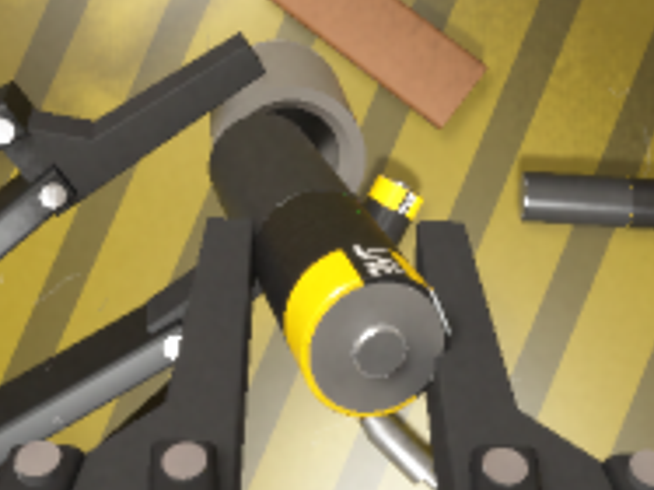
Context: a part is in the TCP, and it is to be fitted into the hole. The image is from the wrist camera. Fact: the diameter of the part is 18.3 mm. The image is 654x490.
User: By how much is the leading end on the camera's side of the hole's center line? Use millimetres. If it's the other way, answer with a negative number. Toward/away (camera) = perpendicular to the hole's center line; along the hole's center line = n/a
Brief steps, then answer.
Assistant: Leading end at (260, 163), hole at (289, 160)
Gap along the axis ≈ 8.9 mm
Pushed straight in, it lands at (257, 146)
Its miss has a component of 20.1 px towards the camera
Scale that way ≈ 5.22 px/mm
Offset = 20.1 / 5.22 = 3.9 mm
Final answer: +3.9
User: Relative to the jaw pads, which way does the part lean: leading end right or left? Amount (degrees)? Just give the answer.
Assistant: Left, 14 degrees
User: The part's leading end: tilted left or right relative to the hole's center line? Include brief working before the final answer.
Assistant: Leading end at (260, 163)
50 mm back along its center line: (341, 291)
If it were straight, that would be at (281, 302)
The difference has a component of 61.2 px right
At about 7.77 px/mm, that's 61.2 / 7.77 = 7.9 mm
Its tail end leans asin(7.9 / 50) = 9° that way, so its leading end points left
Final answer: Left
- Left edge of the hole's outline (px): (237, 170)
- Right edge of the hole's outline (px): (340, 150)
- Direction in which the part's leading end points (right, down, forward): [-0.24, -0.21, 0.95]
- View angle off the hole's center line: 21 degrees
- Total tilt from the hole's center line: 9 degrees
